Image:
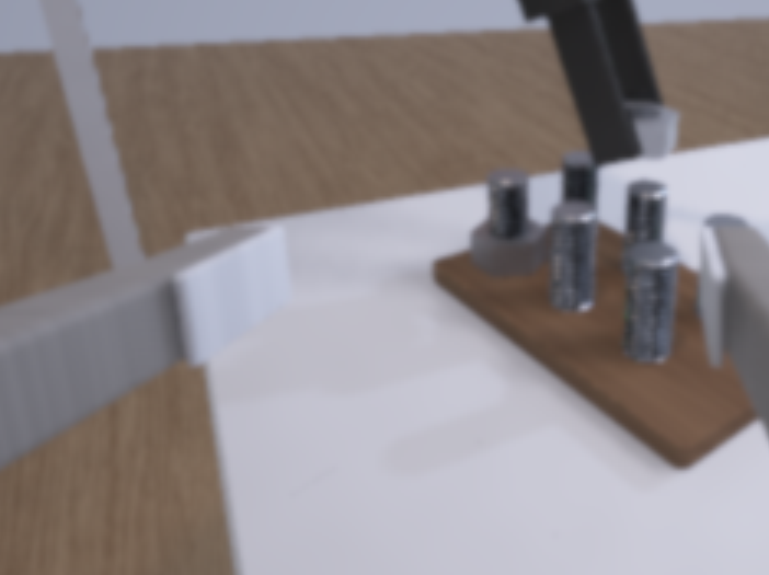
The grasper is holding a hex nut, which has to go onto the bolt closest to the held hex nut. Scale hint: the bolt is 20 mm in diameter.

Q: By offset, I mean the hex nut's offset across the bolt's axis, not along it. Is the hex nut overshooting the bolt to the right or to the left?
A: left
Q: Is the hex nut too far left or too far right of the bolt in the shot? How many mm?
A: Left, 5.5 mm
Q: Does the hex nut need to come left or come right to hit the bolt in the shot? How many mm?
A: Right, 5.5 mm
